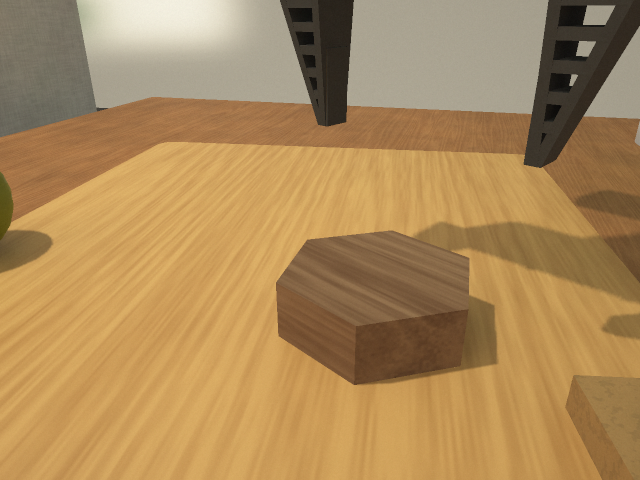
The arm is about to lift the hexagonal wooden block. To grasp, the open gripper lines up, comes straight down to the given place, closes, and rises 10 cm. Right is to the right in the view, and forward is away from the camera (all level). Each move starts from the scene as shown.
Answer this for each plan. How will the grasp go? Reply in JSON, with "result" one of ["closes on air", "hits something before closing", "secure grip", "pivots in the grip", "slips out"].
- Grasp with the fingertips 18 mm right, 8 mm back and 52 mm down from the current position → {"result": "slips out"}
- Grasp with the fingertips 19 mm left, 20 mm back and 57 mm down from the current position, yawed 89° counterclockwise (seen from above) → {"result": "secure grip"}
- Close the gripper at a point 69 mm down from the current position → {"result": "hits something before closing"}
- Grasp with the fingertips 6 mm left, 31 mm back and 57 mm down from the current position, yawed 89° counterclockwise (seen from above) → {"result": "secure grip"}
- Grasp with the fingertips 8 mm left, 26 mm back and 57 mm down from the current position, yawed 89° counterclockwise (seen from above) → {"result": "secure grip"}
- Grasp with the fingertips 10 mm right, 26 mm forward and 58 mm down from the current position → {"result": "closes on air"}
